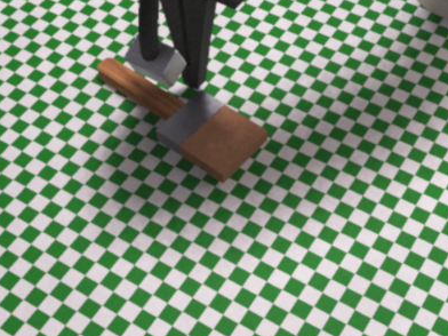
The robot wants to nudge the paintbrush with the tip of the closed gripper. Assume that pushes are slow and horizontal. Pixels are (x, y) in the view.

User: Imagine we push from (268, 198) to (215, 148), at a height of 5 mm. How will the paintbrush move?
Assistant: It slides along with almost no turn.
